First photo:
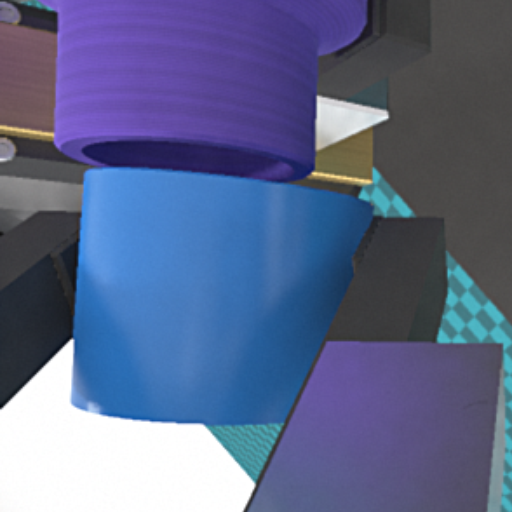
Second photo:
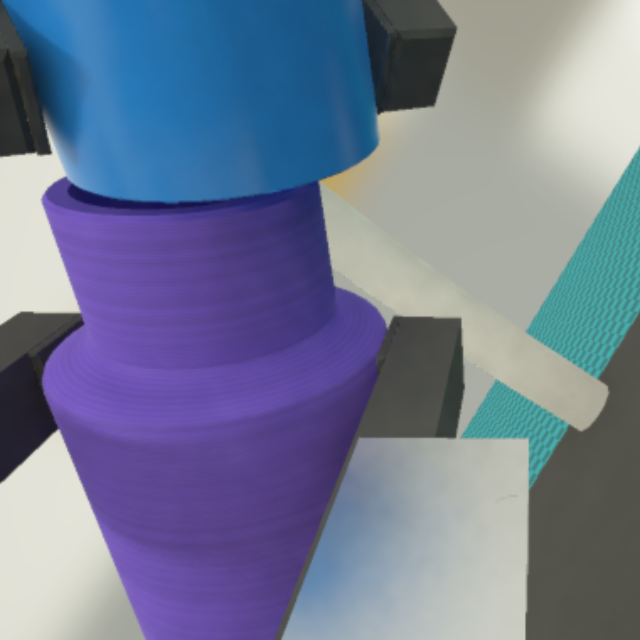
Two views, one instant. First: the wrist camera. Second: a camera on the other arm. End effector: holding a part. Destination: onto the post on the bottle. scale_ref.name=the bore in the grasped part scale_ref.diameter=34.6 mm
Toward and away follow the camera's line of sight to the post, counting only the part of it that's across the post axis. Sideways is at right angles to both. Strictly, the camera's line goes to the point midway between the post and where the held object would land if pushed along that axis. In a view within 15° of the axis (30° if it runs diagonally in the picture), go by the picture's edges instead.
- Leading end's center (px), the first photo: (240, 190)
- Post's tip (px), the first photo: (193, 163)
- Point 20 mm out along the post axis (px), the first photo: (189, 302)
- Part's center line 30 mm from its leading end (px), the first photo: (225, 393)
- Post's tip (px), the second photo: (186, 178)
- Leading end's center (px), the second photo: (231, 149)
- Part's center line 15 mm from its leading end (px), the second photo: (198, 21)
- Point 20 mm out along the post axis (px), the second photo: (144, 4)
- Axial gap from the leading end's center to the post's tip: 3 mm
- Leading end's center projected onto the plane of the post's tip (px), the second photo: (237, 175)
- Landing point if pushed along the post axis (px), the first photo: (240, 167)

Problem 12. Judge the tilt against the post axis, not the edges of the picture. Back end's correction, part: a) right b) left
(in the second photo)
a

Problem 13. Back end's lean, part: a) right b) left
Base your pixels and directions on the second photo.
b

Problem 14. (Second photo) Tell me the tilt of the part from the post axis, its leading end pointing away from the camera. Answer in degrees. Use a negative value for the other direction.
+4

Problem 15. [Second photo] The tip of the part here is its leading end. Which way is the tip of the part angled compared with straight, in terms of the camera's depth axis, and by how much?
Away from the camera, 4°

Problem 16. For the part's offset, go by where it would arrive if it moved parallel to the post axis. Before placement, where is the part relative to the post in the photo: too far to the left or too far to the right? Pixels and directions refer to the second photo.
It's too far to the right.

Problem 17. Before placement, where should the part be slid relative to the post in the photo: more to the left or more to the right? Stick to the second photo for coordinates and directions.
It should be slid more to the left.
